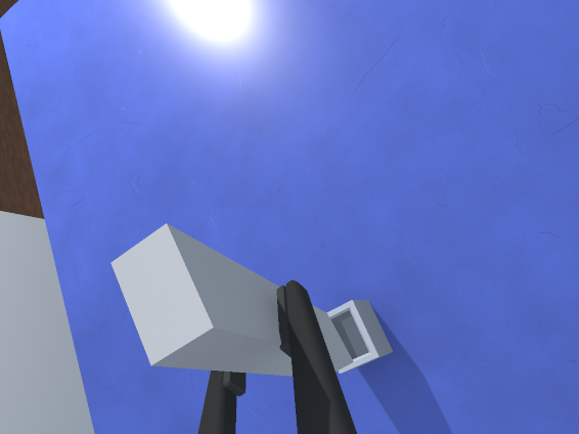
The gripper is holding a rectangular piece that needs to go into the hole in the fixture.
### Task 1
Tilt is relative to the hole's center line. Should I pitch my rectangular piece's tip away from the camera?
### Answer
No.
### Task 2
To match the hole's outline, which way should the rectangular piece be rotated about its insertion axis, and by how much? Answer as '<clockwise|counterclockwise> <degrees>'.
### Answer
clockwise 5
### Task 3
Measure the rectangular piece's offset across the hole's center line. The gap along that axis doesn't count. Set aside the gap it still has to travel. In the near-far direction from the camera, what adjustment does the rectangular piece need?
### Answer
Move it farther from the camera.
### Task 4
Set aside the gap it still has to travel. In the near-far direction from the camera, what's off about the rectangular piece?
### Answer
It's too near the camera.
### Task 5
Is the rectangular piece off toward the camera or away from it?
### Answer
toward
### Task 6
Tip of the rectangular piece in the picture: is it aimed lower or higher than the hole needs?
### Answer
lower
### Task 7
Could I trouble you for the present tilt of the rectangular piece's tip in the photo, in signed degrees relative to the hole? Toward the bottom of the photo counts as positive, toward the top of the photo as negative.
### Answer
+7°
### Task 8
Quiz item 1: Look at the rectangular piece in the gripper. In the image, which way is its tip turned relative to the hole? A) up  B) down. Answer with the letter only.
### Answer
B
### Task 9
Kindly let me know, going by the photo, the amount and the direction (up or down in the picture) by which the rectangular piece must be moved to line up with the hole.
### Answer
Up, 2.0 mm
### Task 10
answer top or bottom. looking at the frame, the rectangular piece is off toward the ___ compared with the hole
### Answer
bottom
